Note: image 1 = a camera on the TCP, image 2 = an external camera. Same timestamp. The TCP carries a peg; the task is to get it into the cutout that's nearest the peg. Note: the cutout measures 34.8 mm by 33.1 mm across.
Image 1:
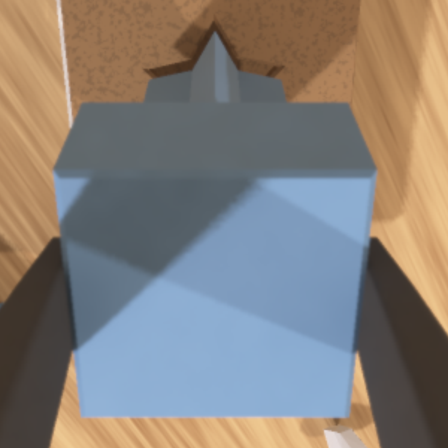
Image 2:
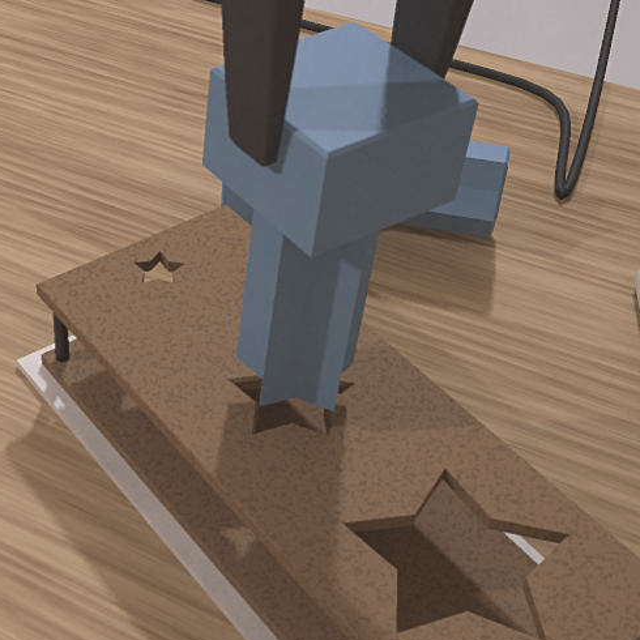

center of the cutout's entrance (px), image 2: (291, 396)
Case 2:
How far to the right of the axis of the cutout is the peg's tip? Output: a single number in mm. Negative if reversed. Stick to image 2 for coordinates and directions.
0.2
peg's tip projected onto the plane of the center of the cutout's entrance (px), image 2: (292, 396)
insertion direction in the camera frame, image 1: [-0.04, -0.51, 0.86]
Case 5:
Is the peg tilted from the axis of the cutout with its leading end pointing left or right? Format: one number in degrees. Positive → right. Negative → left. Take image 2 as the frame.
-2
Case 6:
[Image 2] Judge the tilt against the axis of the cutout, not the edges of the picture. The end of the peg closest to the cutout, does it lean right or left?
It leans left.
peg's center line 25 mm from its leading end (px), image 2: (304, 312)
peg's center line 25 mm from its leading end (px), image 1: (215, 133)
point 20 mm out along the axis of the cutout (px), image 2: (297, 347)
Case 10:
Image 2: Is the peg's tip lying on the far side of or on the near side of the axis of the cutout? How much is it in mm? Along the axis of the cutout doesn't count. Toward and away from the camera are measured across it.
0.0 mm
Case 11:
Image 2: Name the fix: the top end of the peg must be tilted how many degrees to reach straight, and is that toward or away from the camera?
2 degrees toward the camera
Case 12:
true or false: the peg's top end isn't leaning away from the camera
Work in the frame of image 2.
false
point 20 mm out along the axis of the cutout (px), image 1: (217, 114)
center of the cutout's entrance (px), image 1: (214, 89)
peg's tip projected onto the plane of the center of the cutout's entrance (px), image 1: (213, 89)
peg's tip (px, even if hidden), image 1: (215, 99)
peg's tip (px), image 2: (294, 376)
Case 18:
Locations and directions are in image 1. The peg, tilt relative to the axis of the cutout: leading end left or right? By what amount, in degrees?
3 degrees right
